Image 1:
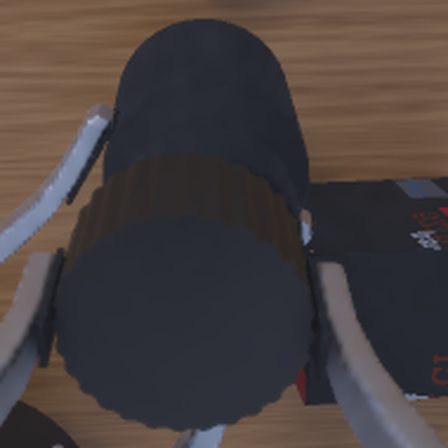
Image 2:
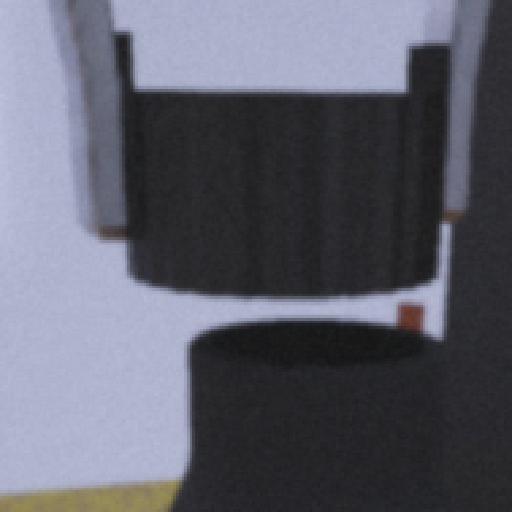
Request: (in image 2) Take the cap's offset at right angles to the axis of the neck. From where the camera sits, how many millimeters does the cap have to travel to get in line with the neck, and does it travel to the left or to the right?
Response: 5.1 mm, to the right
